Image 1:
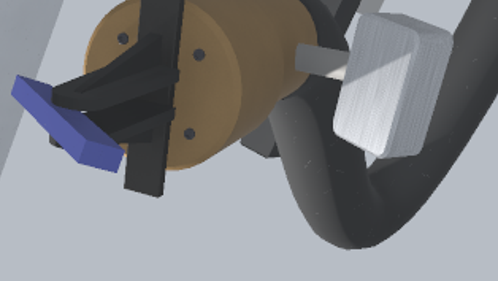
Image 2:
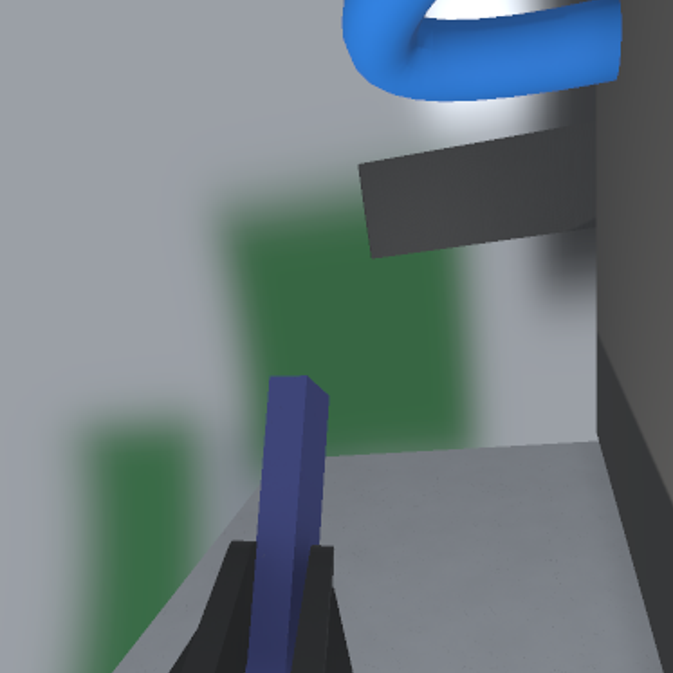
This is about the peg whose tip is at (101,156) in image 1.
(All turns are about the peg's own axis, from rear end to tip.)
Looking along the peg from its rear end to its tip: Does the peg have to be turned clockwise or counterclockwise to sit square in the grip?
Clockwise
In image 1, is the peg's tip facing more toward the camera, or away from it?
Toward
